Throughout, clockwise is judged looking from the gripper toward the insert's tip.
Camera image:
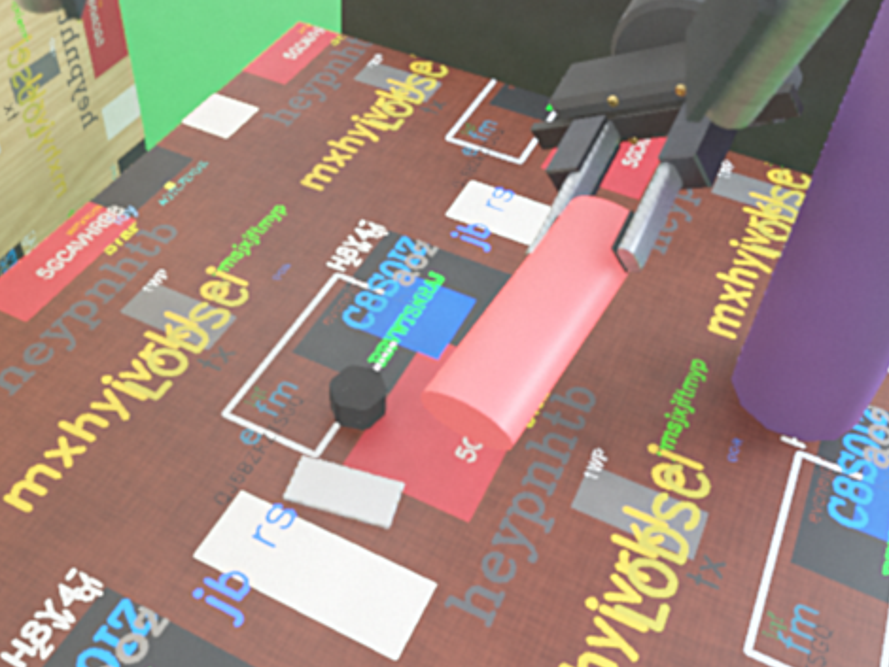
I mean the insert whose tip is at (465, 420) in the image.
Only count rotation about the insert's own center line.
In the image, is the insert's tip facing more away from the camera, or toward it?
toward
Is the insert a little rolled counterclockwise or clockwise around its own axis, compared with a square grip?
counterclockwise
